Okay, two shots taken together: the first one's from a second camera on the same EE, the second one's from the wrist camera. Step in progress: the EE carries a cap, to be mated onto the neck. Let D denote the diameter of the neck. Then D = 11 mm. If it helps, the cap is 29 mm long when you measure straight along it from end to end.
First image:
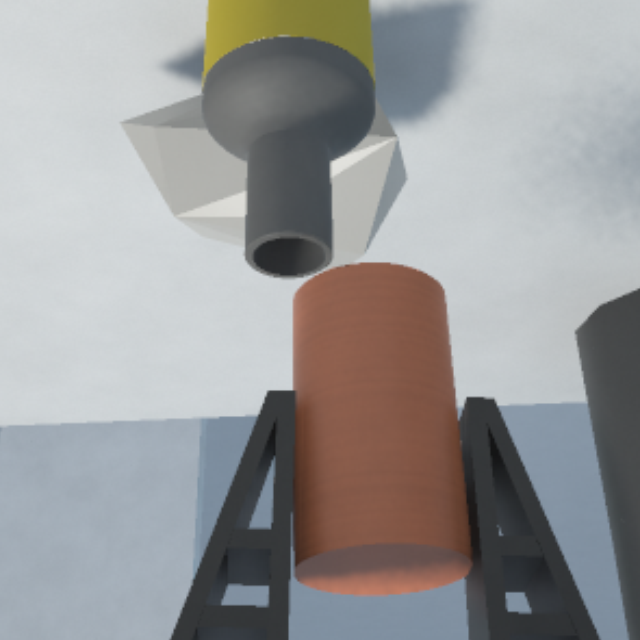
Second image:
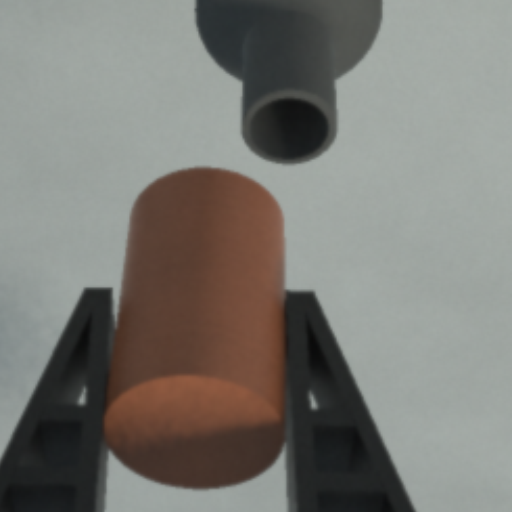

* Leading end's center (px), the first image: (368, 299)
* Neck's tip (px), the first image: (289, 256)
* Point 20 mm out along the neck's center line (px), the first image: (289, 411)
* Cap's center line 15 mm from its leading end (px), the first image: (375, 426)
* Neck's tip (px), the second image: (289, 129)
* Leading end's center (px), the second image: (206, 224)
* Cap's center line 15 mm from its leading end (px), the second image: (200, 323)
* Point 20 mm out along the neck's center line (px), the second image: (290, 253)
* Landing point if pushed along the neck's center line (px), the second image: (210, 169)
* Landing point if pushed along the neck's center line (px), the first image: (365, 229)

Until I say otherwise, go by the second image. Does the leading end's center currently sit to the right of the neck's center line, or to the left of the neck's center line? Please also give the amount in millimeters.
9.0 mm left

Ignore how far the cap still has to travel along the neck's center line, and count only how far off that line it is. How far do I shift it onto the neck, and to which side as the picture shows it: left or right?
9.0 mm to the right

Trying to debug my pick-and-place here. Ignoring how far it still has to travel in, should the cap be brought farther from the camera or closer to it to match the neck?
Closer

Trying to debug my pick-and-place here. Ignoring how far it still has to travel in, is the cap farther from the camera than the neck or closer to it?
Farther

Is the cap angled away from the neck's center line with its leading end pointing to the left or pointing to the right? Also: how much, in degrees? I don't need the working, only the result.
0°

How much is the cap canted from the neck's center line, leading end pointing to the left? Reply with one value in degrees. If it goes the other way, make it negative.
0

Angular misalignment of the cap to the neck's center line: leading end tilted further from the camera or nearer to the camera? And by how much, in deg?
1° further

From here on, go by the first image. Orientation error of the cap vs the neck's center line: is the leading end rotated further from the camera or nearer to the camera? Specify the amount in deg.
1° nearer
